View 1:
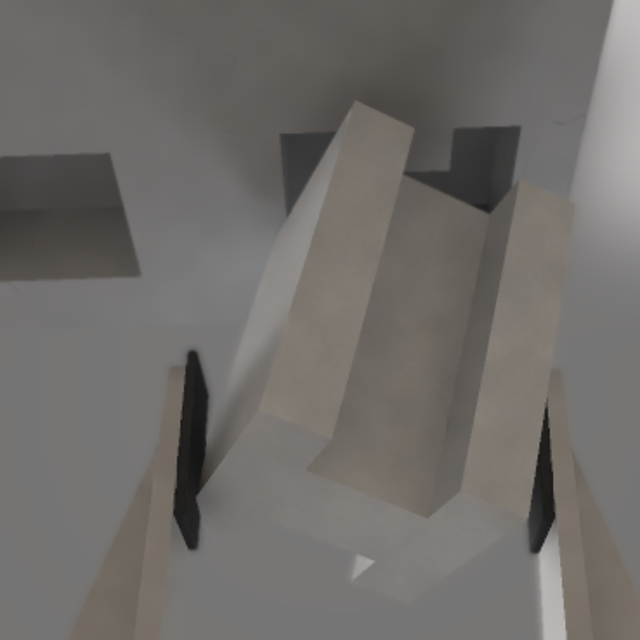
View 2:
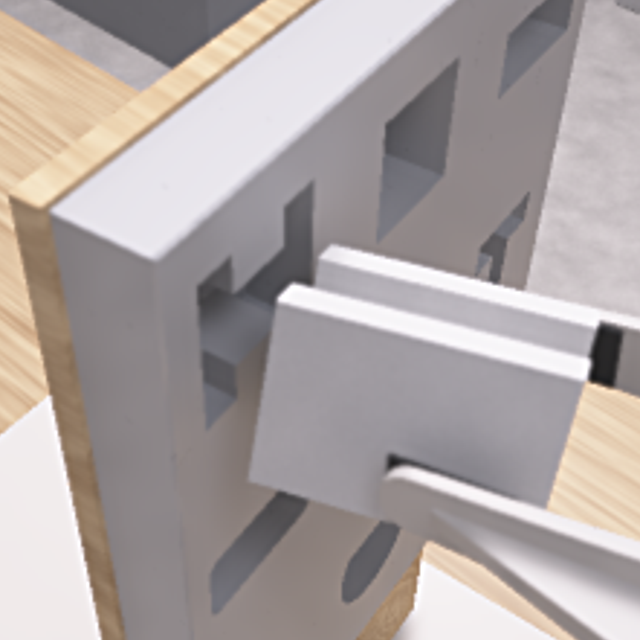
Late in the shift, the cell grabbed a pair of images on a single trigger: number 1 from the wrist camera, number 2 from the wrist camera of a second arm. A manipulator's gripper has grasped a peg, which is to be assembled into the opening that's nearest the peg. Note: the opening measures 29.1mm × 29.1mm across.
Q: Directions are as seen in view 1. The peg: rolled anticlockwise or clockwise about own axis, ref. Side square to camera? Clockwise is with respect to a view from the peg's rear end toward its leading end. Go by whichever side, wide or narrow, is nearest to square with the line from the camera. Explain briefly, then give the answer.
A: Across its leading end, its midline runs from (311, 176) to (516, 268)
Square to the camera, that would run from (305, 195) to (527, 250)
So it's rolled about 16° clockwise
=> clockwise

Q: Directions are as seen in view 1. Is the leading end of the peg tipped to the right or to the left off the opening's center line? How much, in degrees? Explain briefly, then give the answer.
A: Leading end at (416, 223)
30 mm back along its center line: (365, 424)
If it were straight, that would be at (434, 433)
The difference has a component of 68.0 px to the left
At about 9.12 px/mm, that's 68.0 / 9.12 = 7.5 mm
Its rear end leans asin(7.5 / 30) = 14° that way, so its leading end points to the right
=> right, 14°

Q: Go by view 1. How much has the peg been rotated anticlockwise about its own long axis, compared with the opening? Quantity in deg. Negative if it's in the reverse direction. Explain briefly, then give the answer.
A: Across its leading end, its midline runs from (311, 176) to (516, 268)
Matched to the opening, that would run from (304, 205) to (530, 241)
So it's rolled about 22° clockwise
=> -22

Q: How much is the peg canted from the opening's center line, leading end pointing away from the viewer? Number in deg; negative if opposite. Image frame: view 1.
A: 3

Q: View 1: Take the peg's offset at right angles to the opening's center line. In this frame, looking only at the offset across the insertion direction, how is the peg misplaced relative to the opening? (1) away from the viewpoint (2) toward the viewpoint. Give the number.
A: 2

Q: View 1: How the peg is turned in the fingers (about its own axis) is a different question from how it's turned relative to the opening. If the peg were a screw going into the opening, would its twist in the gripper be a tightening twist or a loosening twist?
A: It would be a tightening twist of 23 degrees.

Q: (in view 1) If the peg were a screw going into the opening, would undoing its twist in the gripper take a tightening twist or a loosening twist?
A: It would take a loosening twist of 23 degrees.

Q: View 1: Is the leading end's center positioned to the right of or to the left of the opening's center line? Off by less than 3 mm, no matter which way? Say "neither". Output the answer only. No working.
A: neither

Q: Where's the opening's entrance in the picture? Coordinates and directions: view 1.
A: (397, 209)

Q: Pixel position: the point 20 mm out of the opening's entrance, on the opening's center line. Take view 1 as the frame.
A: (407, 335)

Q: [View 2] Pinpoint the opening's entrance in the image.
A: (259, 307)

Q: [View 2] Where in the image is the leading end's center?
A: (291, 359)

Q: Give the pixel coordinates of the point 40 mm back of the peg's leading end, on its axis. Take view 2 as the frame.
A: (554, 430)

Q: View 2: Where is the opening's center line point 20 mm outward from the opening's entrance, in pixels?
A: (373, 359)

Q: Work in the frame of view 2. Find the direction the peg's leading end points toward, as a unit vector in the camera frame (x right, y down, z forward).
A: [-0.94, -0.27, 0.22]

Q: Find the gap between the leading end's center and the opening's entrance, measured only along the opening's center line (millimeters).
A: 7.1 mm

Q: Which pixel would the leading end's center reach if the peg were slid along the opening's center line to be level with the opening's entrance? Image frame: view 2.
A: (253, 340)

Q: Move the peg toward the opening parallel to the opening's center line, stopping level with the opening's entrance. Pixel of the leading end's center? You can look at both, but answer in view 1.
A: (412, 180)

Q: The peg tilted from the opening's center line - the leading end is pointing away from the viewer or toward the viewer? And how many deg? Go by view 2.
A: toward, 11°

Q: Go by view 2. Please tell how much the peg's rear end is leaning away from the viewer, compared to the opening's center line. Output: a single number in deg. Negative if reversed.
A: 11

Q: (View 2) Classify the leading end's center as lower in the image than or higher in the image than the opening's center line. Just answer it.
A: lower

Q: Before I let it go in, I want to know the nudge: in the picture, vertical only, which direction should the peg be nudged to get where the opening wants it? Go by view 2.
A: Up
